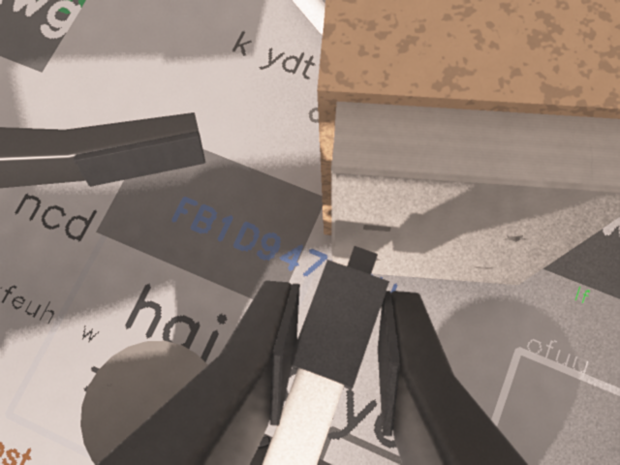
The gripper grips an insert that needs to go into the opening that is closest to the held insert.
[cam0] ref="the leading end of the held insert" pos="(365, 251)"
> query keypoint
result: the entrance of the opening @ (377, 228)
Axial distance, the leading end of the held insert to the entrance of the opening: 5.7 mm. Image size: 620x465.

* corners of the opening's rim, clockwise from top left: (363, 224), (391, 226), (389, 231), (363, 229)
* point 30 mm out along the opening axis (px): (367, 394)
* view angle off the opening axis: 73°
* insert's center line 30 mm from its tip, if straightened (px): (354, 428)
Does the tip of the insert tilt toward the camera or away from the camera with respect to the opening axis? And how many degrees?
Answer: away, 1°
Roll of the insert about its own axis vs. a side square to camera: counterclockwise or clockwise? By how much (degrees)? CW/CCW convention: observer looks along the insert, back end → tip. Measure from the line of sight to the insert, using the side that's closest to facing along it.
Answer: counterclockwise, 2°
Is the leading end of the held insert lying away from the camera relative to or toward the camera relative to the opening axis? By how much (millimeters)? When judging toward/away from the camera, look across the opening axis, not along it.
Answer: toward, 4.2 mm
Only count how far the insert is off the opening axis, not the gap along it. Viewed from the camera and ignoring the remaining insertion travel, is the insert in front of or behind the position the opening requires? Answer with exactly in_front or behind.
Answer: in_front
